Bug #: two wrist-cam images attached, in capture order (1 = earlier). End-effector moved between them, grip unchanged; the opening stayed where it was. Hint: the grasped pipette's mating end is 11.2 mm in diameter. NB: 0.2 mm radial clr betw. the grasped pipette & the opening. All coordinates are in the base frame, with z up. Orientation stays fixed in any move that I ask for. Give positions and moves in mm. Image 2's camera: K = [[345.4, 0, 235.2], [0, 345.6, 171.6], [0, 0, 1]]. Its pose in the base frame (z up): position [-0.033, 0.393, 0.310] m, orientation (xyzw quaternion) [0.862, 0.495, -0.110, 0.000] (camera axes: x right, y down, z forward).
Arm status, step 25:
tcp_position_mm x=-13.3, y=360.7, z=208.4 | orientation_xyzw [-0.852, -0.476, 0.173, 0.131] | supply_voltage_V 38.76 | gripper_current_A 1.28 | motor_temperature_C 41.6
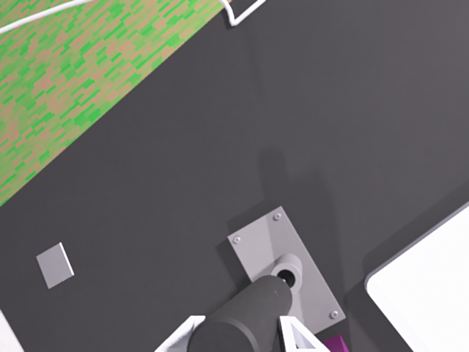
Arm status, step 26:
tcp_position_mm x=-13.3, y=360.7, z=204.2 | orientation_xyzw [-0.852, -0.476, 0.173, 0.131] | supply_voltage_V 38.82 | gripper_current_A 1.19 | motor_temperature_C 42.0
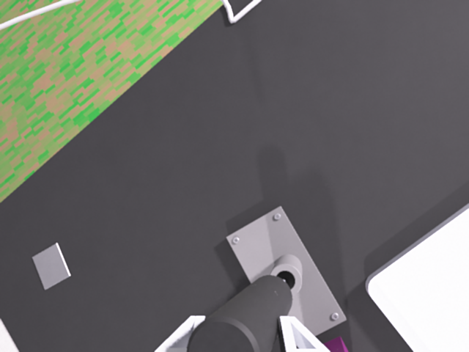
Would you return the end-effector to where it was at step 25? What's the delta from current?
x=0.0, y=0.0, z=4.2

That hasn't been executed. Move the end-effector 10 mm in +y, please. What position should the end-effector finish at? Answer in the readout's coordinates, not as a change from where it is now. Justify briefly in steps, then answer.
Now at x=-13.3, y=360.7, z=204.2
Move by x=0.0, y=10.0, z=0.0
x: -13.3 + 0.0 = -13.3
y: 360.7 + 10.0 = 370.7
z: 204.2 + 0.0 = 204.2
Final answer: x=-13.3, y=370.7, z=204.2
